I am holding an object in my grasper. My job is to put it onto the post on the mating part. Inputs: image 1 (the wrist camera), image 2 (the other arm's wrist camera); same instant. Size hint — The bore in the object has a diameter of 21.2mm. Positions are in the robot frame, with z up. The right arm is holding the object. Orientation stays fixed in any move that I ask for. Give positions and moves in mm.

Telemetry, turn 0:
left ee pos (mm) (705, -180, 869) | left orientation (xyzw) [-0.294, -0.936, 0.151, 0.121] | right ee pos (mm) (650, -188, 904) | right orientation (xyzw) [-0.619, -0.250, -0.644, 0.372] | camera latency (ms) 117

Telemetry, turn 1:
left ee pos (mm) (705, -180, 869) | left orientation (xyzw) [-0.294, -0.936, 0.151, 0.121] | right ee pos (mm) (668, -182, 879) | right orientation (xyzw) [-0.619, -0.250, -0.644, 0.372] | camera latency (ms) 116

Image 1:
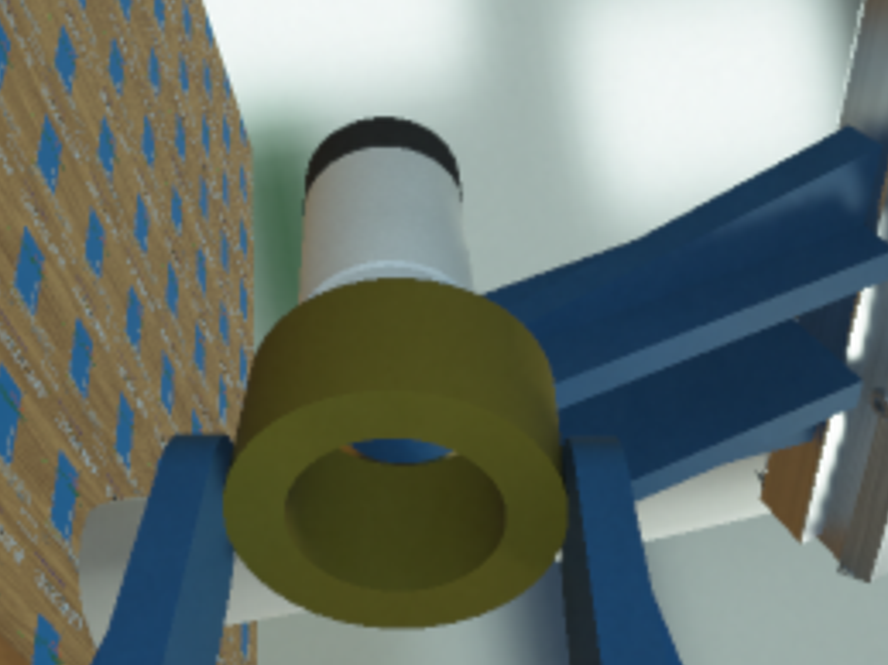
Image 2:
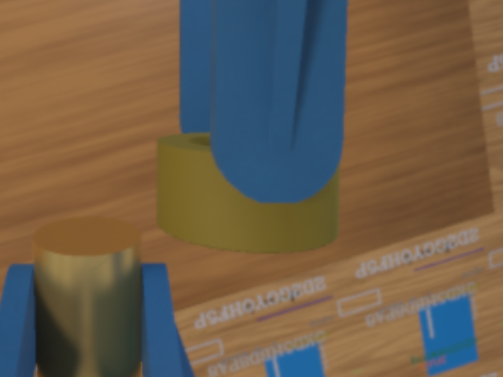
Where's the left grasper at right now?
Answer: (705, -180, 869)
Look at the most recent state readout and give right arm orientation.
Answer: [-0.619, -0.250, -0.644, 0.372]
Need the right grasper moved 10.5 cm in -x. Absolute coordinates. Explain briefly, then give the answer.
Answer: Now at (668, -182, 879)
Move by (-105, 0, 0)
x: 668 - 105 = 563
y: -182 + 0 = -182
z: 879 + 0 = 879
Answer: (563, -182, 879)
